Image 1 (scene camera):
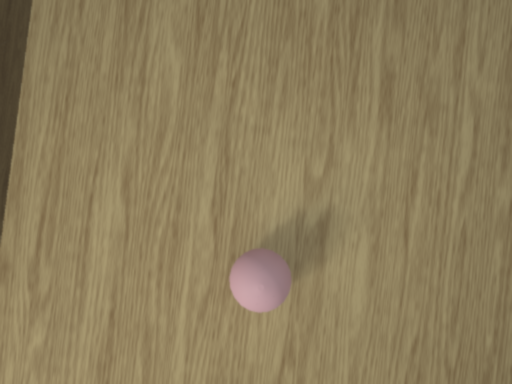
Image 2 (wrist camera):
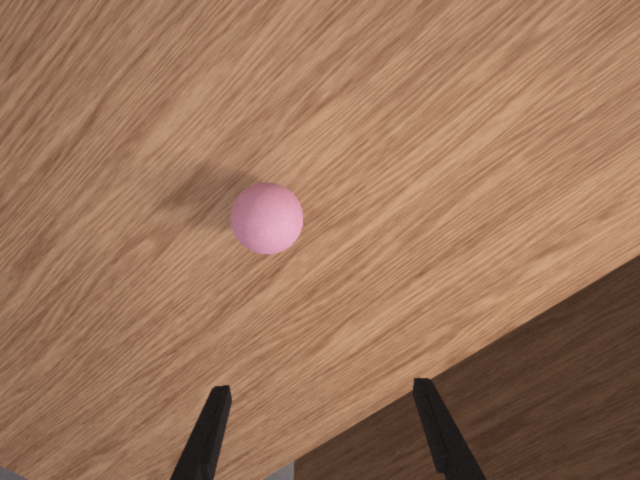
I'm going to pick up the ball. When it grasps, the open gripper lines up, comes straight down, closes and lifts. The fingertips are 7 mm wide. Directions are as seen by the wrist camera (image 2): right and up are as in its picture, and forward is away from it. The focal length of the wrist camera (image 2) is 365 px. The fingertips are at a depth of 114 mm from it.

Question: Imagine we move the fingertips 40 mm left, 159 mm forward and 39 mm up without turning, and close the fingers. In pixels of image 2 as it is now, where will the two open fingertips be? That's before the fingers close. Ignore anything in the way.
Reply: (230, 251) and (306, 249)

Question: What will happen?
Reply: A finger catches its edge, and pushes it aside.
